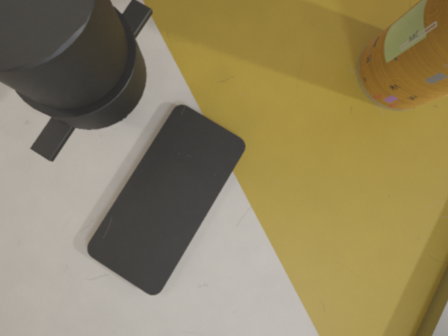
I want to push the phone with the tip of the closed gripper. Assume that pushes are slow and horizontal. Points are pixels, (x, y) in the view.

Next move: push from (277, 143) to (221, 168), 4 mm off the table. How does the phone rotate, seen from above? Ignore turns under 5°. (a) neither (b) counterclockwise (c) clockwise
b
